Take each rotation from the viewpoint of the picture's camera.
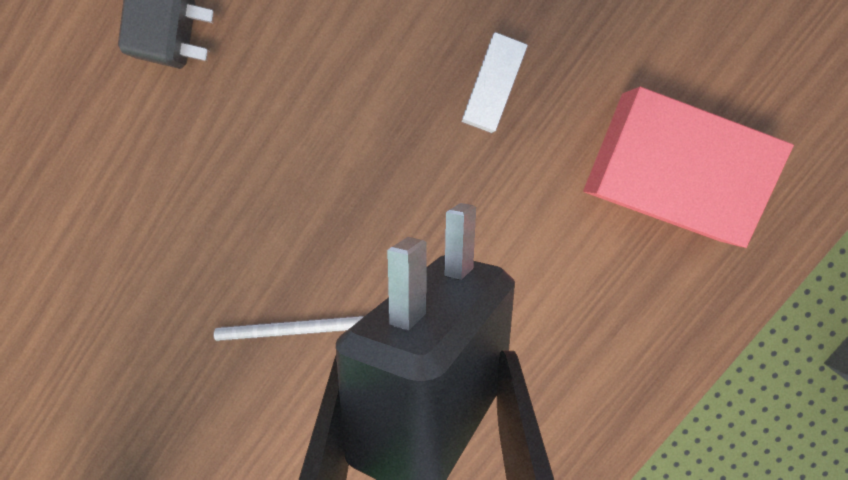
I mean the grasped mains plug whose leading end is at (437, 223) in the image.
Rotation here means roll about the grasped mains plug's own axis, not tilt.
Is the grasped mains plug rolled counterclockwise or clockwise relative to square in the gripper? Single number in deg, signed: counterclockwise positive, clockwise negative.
-29
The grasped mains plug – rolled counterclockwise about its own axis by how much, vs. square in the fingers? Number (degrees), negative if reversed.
-29
